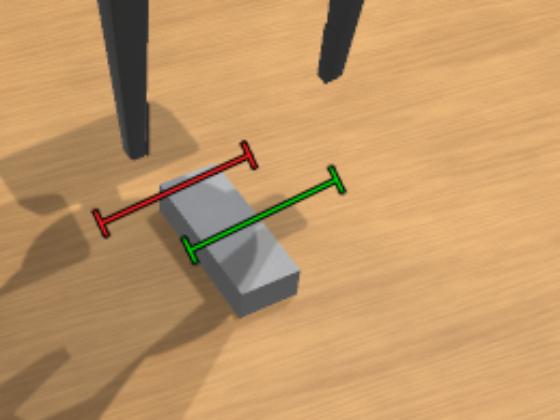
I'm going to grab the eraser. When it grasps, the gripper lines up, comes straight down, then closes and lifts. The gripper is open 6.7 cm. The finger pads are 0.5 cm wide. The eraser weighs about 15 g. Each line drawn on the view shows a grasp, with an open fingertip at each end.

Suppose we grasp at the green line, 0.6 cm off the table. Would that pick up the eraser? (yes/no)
yes
